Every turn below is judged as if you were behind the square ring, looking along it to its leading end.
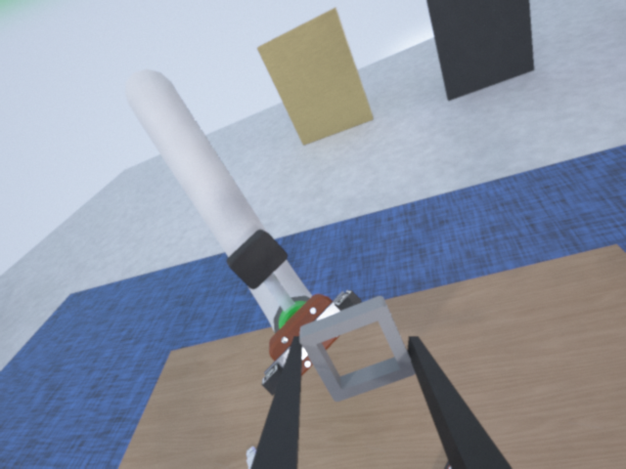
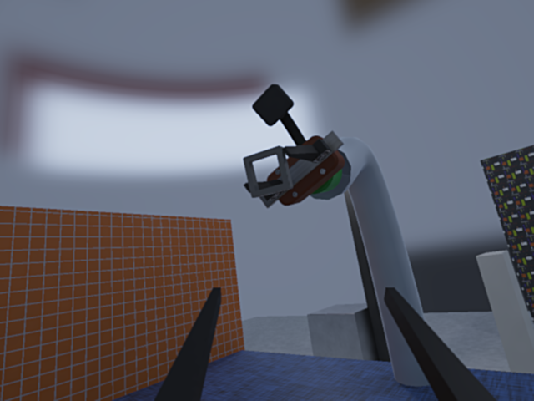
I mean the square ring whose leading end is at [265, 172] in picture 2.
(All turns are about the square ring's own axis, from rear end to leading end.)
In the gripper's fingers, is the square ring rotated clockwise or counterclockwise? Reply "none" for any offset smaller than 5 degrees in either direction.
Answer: Counterclockwise
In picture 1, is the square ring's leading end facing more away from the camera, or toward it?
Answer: Away
